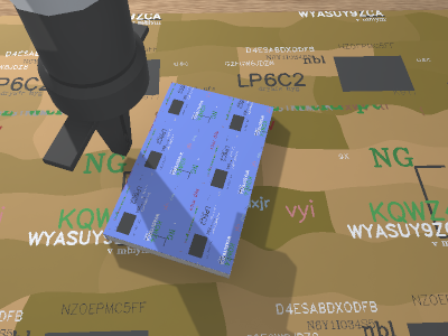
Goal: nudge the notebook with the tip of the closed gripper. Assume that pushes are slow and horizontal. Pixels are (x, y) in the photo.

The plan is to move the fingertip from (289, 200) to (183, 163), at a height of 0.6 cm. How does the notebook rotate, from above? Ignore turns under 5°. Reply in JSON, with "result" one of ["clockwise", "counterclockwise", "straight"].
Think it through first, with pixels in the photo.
In the photo, it goes mostly left.
The center of mass is at (196, 168).
The push's line passes through the center of mass.
Pushing left, through the center of mass, slides it with almost no turn.
Answer: {"result": "straight"}
